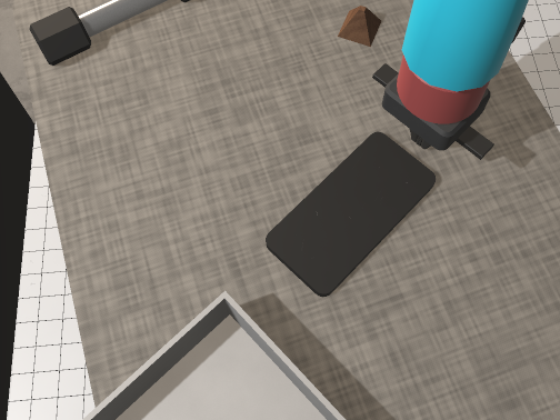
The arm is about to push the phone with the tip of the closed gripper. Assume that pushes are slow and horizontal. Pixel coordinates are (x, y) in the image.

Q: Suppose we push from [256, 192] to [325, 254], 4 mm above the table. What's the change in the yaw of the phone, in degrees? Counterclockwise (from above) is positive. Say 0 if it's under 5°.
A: 31
